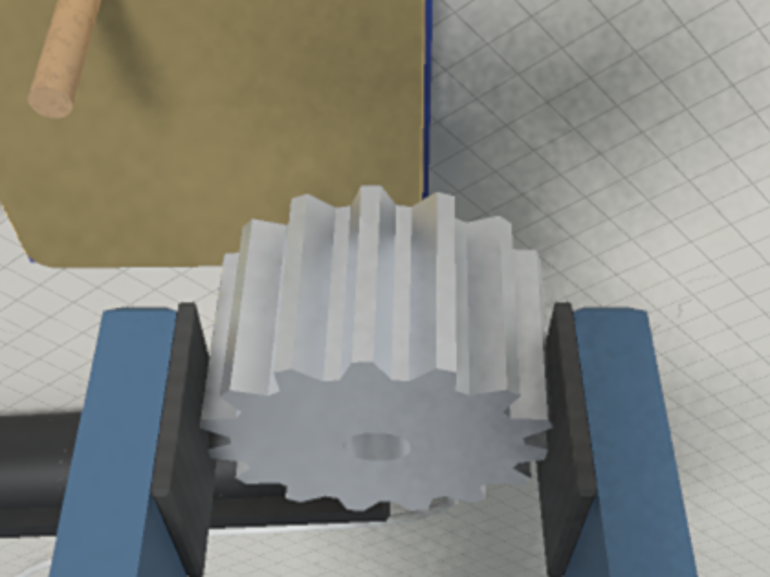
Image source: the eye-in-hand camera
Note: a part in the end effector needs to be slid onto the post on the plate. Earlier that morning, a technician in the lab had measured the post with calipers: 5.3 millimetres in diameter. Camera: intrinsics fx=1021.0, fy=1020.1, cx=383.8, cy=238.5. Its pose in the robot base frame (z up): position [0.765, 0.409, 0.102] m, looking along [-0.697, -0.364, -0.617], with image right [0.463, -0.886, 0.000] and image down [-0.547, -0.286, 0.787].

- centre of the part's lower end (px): (382, 284)
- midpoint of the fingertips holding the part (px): (375, 356)
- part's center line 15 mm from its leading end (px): (378, 416)

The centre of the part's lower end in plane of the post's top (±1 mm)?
no
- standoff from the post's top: 2.8 cm
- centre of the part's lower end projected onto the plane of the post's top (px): (383, 95)

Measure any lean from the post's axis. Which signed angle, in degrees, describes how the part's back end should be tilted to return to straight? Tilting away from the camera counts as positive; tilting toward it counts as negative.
-3°

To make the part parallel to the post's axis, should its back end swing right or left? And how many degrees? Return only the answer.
right, 1 deg

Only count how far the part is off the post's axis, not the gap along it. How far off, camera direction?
11 mm too close to the camera.

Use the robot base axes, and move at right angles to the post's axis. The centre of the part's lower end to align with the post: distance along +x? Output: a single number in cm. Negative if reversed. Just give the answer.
-2.0

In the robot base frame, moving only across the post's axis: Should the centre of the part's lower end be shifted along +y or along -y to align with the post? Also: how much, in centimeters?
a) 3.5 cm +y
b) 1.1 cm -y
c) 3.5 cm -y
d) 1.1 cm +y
a

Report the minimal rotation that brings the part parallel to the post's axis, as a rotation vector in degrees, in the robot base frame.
[0, 3, 0]

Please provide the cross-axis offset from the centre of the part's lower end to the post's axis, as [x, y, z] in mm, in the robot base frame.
[-20.0, 35.4, 0.0]

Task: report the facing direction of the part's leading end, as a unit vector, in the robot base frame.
[0.06, 0.00, -1.00]

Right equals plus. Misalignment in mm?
39 mm

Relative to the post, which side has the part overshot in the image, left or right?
Right
